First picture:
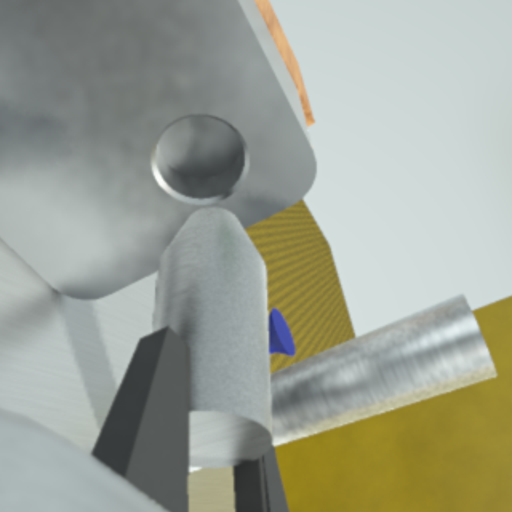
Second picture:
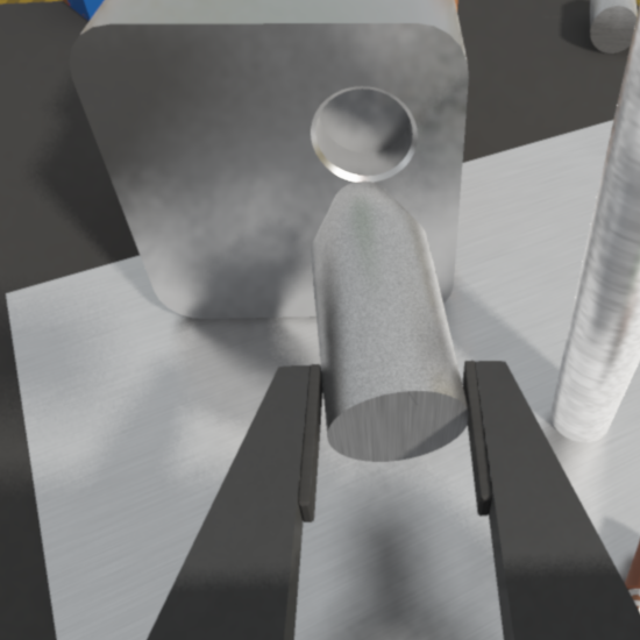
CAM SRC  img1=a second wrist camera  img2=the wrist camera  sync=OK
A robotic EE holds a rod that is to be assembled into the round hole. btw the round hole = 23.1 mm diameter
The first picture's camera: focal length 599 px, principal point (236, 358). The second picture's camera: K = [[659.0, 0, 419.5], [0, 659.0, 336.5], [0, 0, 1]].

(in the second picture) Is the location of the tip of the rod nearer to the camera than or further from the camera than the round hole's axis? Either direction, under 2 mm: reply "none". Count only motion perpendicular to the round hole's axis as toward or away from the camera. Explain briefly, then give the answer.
The second picture: tip at (362, 203), round hole at (364, 137)
The first picture: tip at (213, 227), round hole at (200, 162)
Let g be the gap along the axis, d the offset away from the second picture's camera, and s the offset to the right in the second picture
s ≈ -0.2 mm
In the second picture it looks 12.9 mm out along the axis: 0.51 g + 0.86 d = 12.9
In the first picture it looks 2.7 mm across the axis (right is positive): -0.89 d + 0.46 s = 2.7
Solving: g = 30.6 mm, d = -3.1 mm
Final answer: Nearer
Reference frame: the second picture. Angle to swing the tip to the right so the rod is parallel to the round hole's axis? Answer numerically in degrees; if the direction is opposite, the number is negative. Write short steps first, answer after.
Tip at (362, 203)
50 mm back along its center line: (397, 419)
If it were straight, that would be at (357, 401)
The difference has a component of 41.2 px to the right
At about 6.46 px/mm, that's 41.2 / 6.46 = 6.4 mm
Its rear end leans asin(6.4 / 50) = 7° that way, so its tip points to the left
Final answer: 7
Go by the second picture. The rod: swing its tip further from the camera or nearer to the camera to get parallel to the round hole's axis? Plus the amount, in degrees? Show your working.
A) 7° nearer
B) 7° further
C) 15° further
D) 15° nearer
If it were straight, the rod would be seen about 36° from end-on
It's seen about 43° from end-on
Its rear end leans 43 - 36 = 7° further from the camera, so its tip points nearer to the camera
Final answer: B
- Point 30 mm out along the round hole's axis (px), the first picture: (201, 231)
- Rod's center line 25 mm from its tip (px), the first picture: (210, 317)
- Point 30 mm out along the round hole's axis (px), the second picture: (362, 214)
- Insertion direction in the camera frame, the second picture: [-0.05, -0.74, 0.68]
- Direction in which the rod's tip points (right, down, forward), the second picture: [-0.16, -0.80, 0.58]
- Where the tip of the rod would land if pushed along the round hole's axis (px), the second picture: (363, 125)
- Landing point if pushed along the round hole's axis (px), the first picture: (210, 156)
